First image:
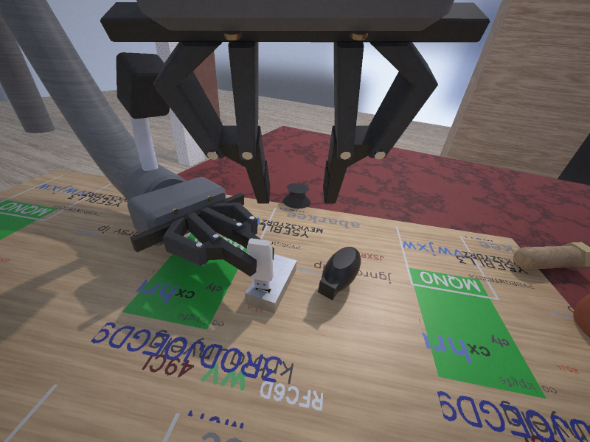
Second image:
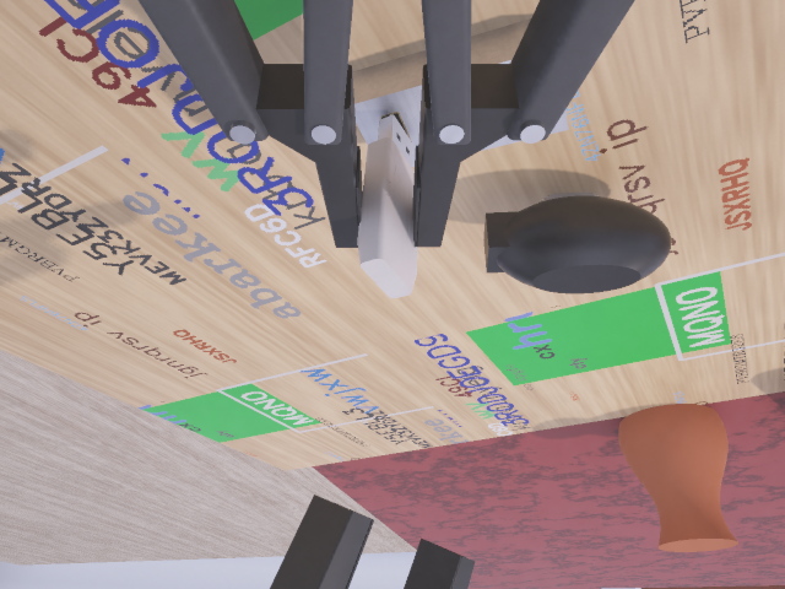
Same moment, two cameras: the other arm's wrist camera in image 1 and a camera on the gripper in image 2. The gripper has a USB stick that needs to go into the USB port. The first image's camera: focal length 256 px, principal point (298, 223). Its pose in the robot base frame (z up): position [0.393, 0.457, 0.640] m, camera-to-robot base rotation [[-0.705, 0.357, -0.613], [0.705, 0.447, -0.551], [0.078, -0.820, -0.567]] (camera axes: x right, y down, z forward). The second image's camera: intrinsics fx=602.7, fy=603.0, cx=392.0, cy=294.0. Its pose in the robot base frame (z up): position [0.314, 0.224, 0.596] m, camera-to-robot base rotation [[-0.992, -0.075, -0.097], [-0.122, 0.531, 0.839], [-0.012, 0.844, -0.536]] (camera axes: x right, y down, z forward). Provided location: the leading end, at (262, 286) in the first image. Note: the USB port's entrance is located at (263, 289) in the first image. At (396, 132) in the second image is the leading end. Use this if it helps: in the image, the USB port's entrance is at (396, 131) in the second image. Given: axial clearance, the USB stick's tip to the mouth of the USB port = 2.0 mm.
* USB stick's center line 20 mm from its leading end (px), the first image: (261, 270)
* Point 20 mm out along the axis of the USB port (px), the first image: (263, 272)
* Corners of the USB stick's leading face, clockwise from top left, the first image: (256, 283), (269, 285), (268, 289), (254, 287)
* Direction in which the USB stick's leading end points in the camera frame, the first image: [-0.04, 0.81, 0.58]
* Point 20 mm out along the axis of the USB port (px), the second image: (396, 185)
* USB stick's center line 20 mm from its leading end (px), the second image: (393, 185)
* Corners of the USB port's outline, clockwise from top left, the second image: (381, 117), (397, 112), (411, 144), (395, 148)
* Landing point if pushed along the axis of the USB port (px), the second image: (396, 127)
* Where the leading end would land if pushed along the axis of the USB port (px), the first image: (262, 288)

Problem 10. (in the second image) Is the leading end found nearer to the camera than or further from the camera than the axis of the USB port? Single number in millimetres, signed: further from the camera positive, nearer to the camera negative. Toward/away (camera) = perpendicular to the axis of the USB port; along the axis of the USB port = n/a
-1.4

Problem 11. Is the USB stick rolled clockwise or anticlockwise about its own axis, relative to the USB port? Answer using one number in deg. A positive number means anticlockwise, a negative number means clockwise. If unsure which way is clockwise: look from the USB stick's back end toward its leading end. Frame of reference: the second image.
9

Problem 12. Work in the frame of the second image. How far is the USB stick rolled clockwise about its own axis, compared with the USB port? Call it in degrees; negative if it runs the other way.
-9

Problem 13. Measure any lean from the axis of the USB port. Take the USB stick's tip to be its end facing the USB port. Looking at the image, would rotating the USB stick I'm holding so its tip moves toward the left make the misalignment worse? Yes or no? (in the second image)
No

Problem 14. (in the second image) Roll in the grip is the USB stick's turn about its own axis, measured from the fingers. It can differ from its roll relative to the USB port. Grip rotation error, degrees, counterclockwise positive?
+29°

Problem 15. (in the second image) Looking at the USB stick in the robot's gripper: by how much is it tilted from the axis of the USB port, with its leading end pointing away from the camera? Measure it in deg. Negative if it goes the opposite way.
1

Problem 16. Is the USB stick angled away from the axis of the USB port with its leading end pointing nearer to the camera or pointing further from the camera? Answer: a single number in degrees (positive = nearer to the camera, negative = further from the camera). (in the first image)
-1
